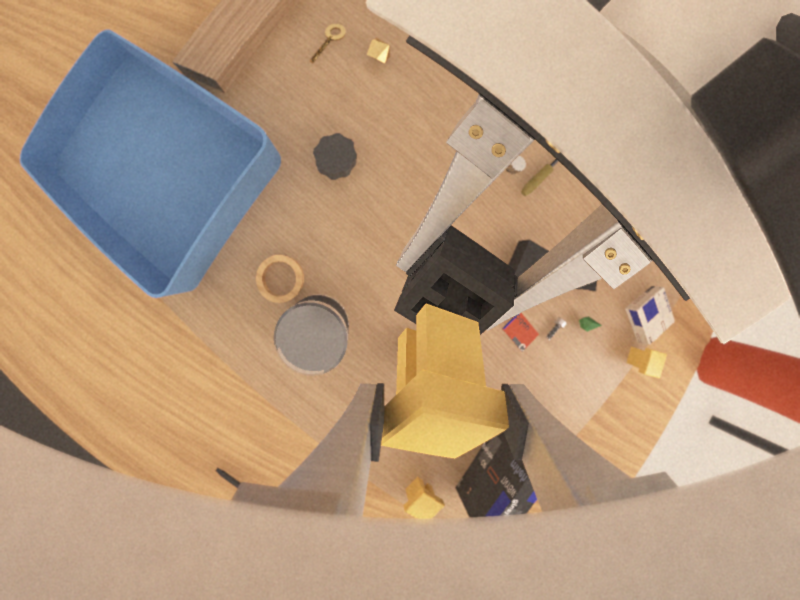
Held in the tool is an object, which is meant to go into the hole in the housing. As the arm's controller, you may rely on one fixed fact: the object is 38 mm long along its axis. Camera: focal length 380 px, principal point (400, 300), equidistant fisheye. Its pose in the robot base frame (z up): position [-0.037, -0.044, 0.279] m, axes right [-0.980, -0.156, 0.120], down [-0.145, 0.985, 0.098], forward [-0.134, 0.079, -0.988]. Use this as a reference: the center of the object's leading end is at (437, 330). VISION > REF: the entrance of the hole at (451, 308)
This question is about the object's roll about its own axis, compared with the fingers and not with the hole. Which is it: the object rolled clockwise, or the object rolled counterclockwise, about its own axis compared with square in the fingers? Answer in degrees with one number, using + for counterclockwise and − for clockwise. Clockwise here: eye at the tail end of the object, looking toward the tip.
-26.3

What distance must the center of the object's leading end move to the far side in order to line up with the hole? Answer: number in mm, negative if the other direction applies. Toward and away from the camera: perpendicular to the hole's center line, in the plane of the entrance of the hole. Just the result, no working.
-1

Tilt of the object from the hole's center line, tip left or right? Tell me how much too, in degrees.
13.3° left

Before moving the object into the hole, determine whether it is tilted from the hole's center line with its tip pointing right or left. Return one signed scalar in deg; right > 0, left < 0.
-13.3

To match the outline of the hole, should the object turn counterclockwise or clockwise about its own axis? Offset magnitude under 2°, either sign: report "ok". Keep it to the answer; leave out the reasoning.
Clockwise

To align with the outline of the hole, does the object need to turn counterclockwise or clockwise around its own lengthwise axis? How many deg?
3.2° clockwise

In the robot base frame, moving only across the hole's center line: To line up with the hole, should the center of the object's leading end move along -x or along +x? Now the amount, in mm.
3 mm -x

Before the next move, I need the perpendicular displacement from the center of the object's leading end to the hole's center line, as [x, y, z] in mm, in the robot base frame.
[-2.8, -0.6, 1.4]

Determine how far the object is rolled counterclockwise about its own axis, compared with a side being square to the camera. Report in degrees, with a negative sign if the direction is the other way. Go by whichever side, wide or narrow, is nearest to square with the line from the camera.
-31.9

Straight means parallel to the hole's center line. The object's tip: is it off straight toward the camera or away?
Toward, by 6.6°.

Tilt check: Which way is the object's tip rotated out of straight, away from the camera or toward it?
The tip is rotated 6.6° toward the camera.
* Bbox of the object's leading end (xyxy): [401, 303, 474, 352]
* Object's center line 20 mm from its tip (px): (439, 382)
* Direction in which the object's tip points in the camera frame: [0.03, -0.73, 0.68]
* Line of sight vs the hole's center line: 40.5°
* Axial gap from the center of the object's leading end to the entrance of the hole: 11 mm
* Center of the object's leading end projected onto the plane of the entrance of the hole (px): (443, 308)
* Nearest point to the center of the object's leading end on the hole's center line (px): (446, 330)
